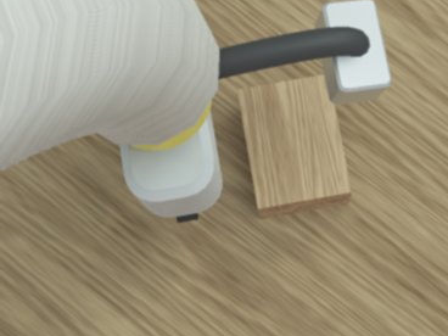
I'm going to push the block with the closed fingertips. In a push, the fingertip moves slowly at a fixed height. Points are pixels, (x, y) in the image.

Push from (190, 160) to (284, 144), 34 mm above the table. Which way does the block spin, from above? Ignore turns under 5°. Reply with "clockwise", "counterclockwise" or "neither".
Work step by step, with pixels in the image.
In the image, it goes mostly right.
The center of mass is at (294, 147). Projected to the push's height, it's at (293, 142).
The push's line passes through the center of mass.
Pushing right, through the center of mass, slides it with almost no turn.
Answer: neither
